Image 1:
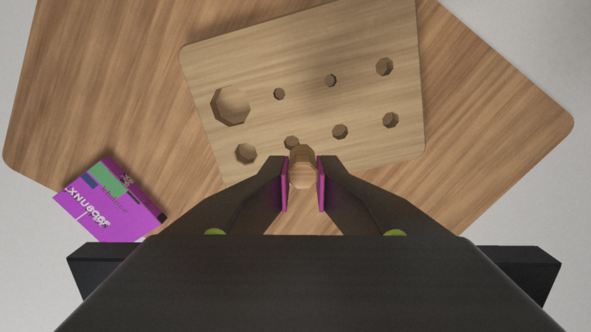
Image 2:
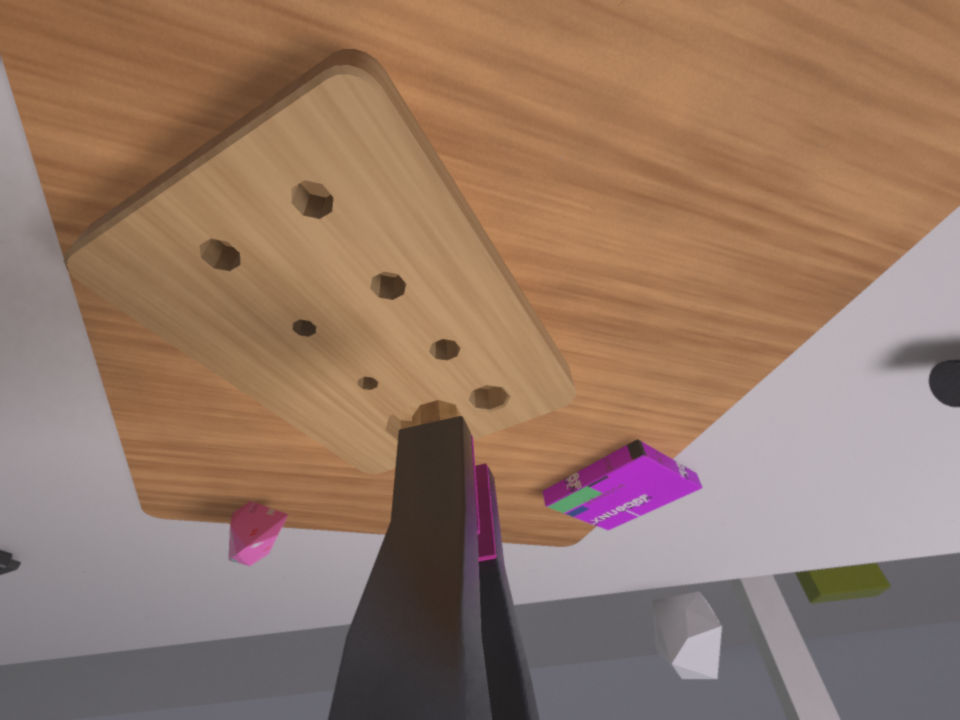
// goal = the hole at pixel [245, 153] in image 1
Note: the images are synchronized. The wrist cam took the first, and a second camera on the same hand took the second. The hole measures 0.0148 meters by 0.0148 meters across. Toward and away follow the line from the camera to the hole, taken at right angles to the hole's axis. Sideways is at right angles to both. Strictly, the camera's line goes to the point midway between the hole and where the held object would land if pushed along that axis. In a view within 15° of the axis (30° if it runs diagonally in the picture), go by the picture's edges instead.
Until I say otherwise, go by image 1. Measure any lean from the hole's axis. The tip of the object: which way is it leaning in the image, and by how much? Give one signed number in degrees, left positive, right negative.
2°
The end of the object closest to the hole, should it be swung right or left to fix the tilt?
It should be swung right.
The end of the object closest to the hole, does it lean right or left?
It leans left.
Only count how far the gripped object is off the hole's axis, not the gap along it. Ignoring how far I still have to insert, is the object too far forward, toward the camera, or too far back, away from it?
It's too far forward.
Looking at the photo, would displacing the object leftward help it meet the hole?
Yes
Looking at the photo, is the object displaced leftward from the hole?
No
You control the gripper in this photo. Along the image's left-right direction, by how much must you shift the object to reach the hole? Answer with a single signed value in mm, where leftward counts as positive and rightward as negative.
+32.3 mm
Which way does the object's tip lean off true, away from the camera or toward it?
Toward
